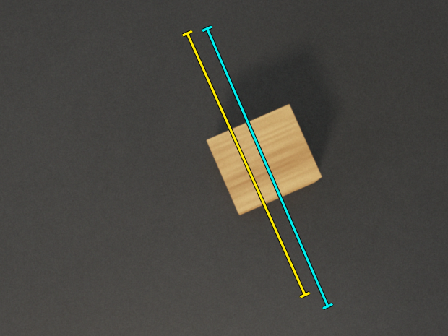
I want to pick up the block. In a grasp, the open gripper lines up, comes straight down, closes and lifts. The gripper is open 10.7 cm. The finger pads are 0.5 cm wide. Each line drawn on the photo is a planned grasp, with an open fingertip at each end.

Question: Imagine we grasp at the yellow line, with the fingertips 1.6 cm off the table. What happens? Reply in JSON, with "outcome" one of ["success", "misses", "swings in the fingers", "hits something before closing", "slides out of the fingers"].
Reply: {"outcome": "success"}
